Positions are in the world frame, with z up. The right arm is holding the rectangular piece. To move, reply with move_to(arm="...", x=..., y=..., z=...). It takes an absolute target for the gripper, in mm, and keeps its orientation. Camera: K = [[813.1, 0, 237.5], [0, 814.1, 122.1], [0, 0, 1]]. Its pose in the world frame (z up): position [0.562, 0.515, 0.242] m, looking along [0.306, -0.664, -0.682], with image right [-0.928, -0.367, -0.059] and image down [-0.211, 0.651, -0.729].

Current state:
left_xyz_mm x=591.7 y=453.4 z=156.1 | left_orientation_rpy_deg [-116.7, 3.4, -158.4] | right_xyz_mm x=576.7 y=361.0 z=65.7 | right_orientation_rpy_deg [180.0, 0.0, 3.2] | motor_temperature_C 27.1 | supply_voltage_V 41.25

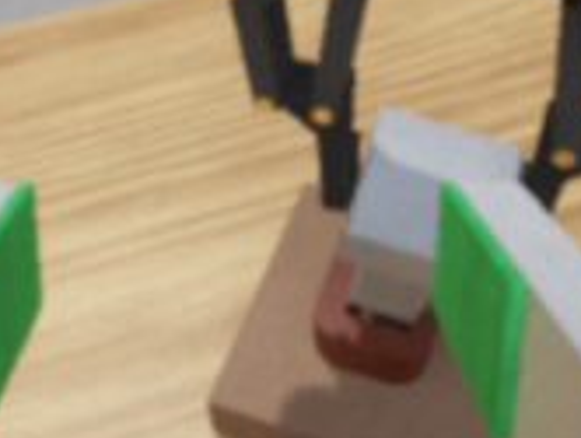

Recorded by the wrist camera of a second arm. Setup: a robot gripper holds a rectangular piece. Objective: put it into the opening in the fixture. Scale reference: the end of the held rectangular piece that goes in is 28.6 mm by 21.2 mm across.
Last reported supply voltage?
41.25 V

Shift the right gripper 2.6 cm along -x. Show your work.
Now at x=576.7 y=361.0 z=65.7
Move by x=-26.0 y=0.0 z=0.0
x: 576.7 - 26.0 = 550.7
y: 361.0 + 0.0 = 361.0
z: 65.7 + 0.0 = 65.7
Answer: move_to(arm="right", x=550.7, y=361.0, z=65.7)
